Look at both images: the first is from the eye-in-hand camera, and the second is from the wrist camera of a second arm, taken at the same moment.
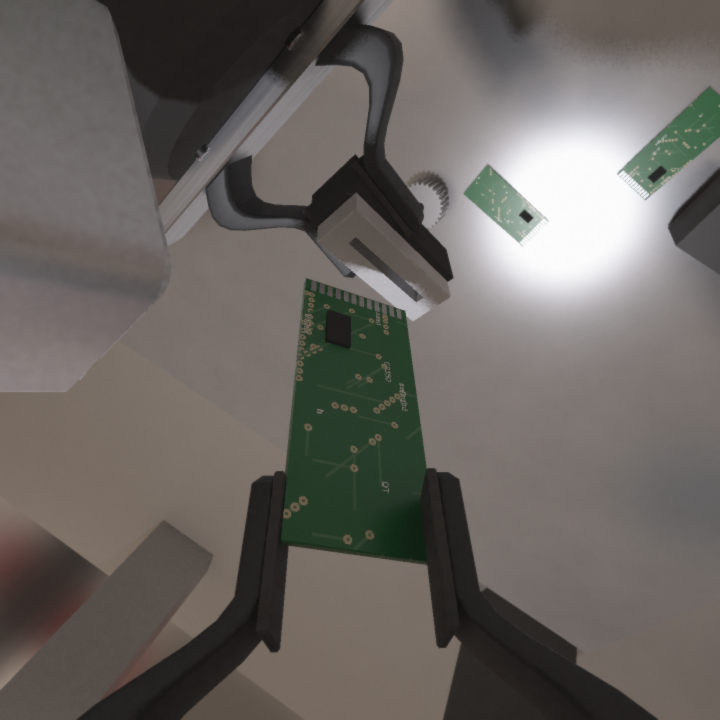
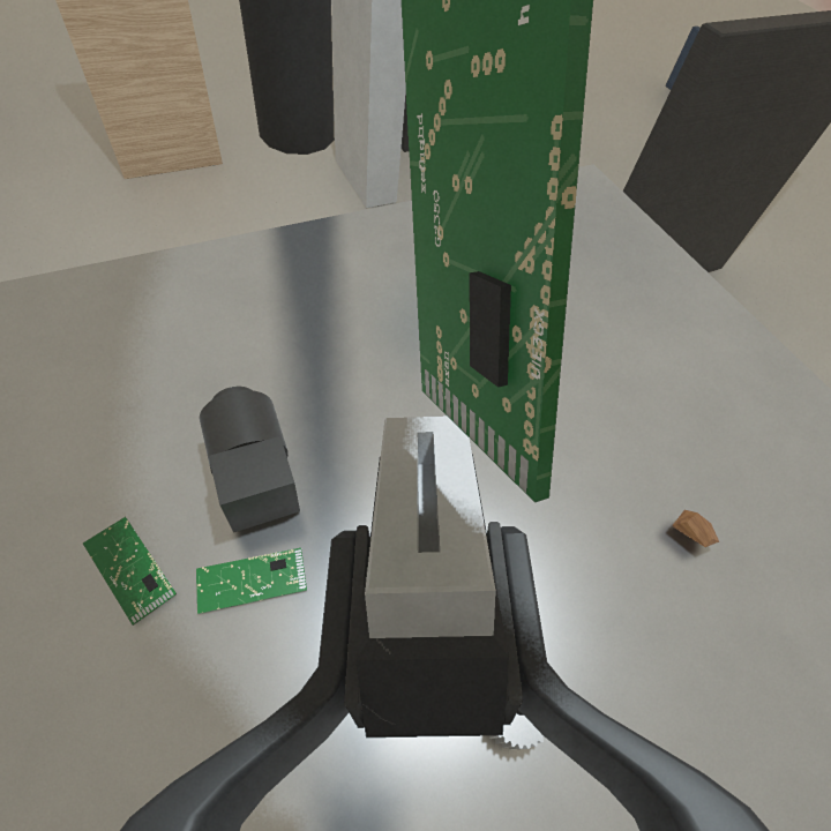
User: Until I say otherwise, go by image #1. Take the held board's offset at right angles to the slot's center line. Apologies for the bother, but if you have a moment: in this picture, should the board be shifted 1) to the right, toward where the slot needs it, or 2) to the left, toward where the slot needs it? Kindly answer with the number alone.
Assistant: 1
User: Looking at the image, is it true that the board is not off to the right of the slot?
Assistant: Yes
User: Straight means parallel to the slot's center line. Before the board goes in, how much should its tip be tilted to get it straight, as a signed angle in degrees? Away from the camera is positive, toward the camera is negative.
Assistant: -2°
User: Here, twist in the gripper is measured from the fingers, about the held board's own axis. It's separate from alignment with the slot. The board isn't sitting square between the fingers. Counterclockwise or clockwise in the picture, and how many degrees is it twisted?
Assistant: Clockwise, 24°
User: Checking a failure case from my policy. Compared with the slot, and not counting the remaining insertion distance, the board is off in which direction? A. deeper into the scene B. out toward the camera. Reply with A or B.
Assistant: B
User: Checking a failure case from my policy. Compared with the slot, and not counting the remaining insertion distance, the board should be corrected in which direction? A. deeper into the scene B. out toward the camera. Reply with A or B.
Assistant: A
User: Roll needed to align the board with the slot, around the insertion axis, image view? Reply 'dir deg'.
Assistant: cw 23
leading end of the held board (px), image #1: (356, 296)
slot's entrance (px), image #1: (388, 272)
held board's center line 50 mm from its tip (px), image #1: (361, 487)
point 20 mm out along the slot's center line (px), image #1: (393, 326)
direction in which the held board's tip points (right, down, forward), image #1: [-0.02, -0.73, 0.68]
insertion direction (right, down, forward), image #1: [-0.02, -0.75, 0.66]
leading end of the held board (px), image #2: (474, 436)
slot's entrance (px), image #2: (426, 481)
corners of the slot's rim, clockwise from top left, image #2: (417, 432), (433, 431), (440, 552), (417, 552)
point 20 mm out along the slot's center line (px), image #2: (422, 338)
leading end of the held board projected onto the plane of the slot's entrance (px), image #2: (473, 511)
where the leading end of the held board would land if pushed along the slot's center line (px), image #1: (355, 269)
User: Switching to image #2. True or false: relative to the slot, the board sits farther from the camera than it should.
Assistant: False
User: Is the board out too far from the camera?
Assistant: No
